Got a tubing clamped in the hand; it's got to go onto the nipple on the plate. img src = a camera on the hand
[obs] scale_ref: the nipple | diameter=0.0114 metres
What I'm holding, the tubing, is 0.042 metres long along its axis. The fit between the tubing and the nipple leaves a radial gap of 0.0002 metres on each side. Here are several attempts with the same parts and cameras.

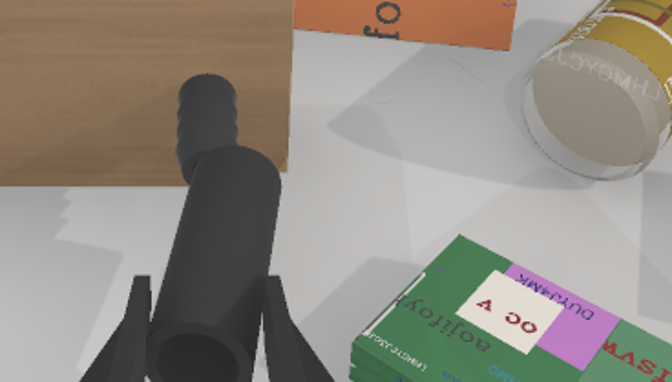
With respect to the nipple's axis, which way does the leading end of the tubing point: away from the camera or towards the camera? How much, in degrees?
away, 2°
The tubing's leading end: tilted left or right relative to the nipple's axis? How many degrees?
right, 9°
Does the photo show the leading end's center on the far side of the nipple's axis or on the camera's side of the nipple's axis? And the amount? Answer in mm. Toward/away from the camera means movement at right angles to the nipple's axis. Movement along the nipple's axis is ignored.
far side, 1.3 mm
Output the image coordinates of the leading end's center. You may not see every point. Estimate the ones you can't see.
(237,181)
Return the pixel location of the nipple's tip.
(207,171)

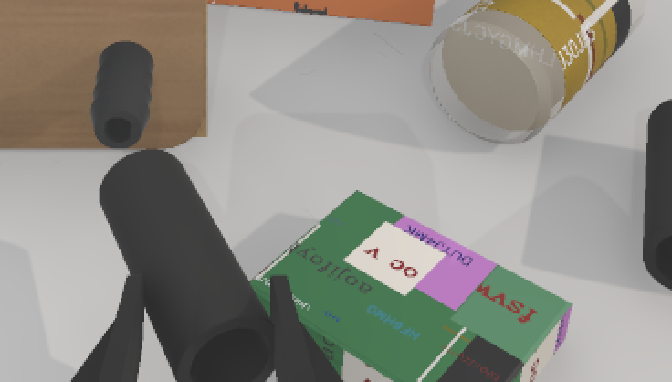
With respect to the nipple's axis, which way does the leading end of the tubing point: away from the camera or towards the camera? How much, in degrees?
away, 5°
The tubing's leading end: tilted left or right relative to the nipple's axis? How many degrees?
left, 20°
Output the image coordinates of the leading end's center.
(142,186)
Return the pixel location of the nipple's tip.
(118,130)

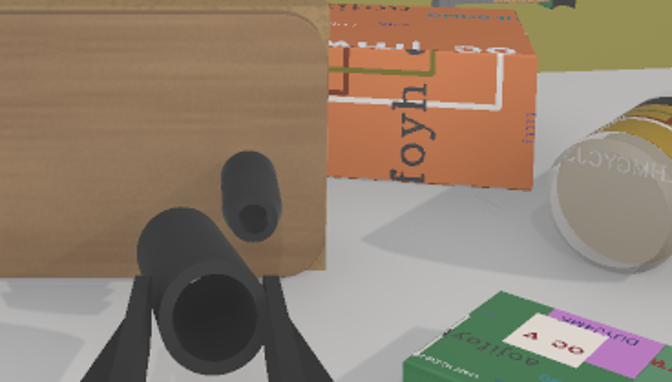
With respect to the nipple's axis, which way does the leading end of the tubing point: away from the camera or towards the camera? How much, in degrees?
away, 11°
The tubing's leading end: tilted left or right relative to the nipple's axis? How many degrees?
left, 8°
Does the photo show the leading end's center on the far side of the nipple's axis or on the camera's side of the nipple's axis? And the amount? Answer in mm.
far side, 2.8 mm
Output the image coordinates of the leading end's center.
(180,251)
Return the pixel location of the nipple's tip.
(253,219)

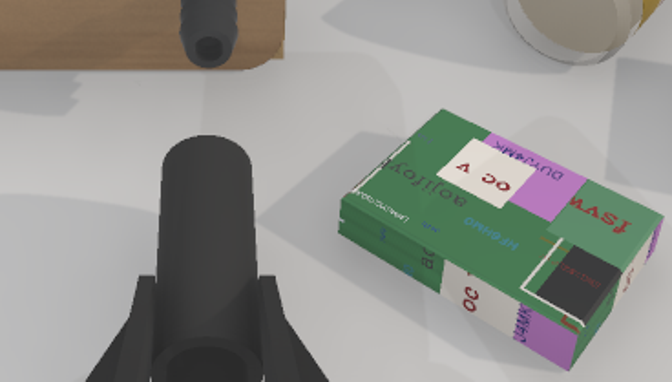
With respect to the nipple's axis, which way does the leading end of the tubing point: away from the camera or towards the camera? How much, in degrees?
0°
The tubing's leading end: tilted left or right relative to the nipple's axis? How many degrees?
0°
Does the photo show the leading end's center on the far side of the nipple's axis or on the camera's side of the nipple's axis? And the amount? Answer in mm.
far side, 8.6 mm
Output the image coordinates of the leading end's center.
(206,168)
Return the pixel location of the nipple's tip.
(208,49)

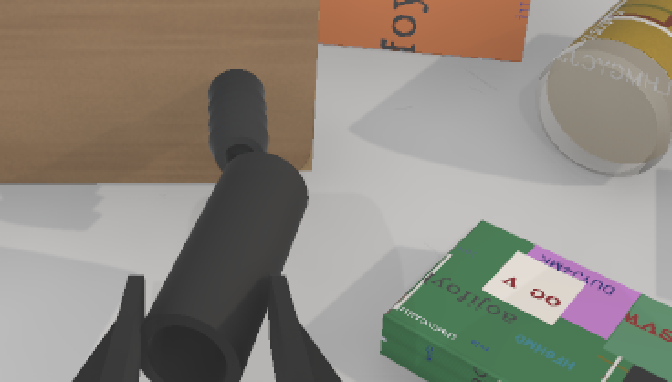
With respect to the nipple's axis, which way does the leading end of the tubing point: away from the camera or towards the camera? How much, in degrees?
away, 2°
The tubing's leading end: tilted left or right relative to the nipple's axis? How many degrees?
right, 18°
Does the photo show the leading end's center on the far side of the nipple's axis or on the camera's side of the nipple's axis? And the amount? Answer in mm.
far side, 0.4 mm
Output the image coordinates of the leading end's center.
(264,189)
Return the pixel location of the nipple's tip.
(240,157)

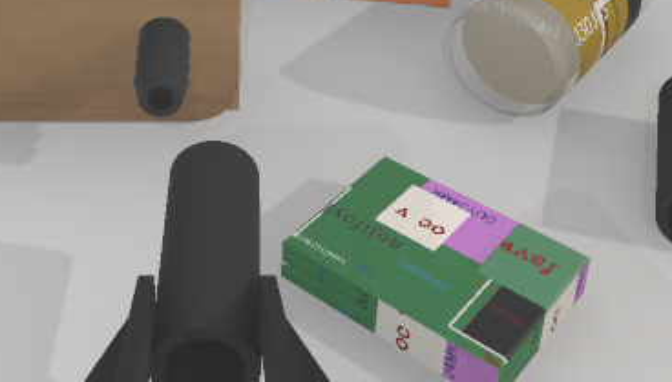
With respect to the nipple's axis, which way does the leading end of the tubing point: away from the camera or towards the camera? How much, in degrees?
0°
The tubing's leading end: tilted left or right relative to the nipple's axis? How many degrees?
right, 2°
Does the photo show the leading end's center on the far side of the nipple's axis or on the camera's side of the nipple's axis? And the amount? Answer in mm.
camera's side, 2.6 mm
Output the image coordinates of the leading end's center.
(214,176)
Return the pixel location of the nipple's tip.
(160,98)

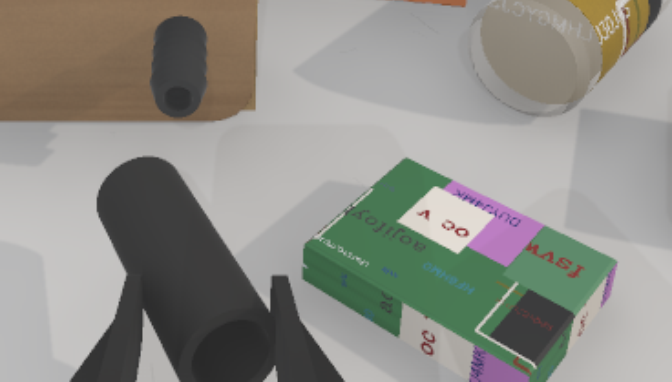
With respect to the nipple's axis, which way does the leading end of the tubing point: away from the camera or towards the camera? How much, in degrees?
away, 8°
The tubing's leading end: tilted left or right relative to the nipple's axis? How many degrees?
left, 21°
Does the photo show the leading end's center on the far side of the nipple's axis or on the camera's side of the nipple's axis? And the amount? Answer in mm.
far side, 2.7 mm
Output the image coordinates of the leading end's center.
(139,195)
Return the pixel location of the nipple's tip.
(177,98)

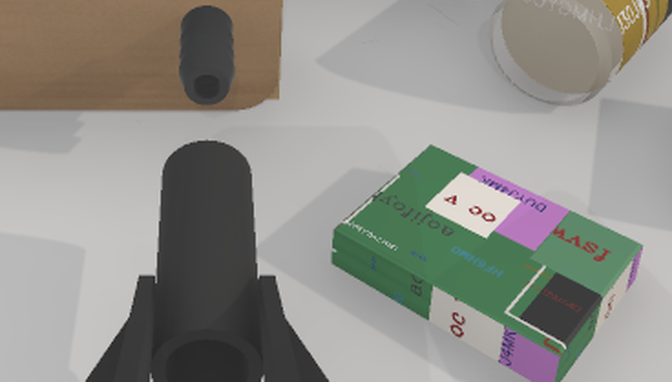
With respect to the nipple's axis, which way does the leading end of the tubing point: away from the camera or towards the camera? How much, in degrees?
0°
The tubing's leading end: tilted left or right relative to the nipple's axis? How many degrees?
0°
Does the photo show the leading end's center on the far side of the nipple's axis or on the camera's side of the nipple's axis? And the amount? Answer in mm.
0.0 mm
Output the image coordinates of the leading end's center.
(206,175)
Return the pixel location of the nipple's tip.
(206,86)
